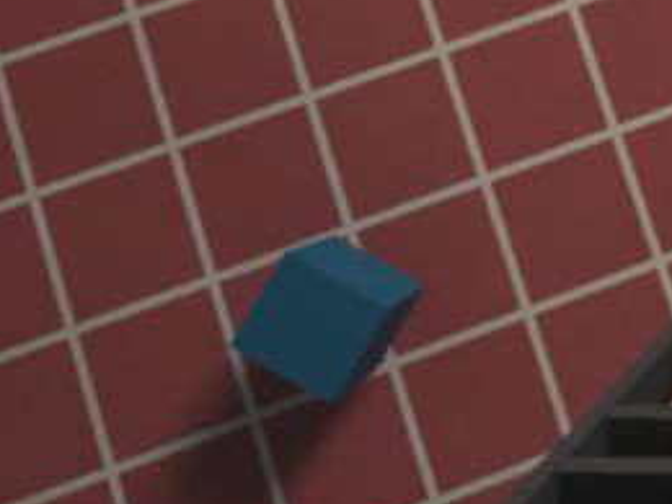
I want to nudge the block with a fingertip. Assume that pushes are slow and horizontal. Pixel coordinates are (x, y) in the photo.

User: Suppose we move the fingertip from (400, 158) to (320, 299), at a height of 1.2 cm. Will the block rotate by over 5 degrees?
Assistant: Yes
